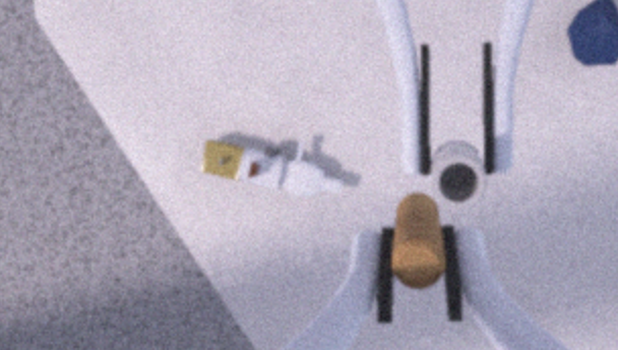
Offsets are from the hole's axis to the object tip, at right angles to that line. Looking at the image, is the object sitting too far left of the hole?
Yes

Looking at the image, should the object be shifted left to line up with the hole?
No

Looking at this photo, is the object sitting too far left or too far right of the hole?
It's sitting too far left.

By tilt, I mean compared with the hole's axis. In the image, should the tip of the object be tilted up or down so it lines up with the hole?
up

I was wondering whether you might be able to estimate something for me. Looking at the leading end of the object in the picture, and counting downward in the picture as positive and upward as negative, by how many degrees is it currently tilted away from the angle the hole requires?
+2°

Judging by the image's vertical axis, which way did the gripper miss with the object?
Up

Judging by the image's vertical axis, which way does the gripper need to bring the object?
Down

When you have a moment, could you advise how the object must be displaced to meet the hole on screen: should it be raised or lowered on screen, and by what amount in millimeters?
Lowered, 1.0 mm
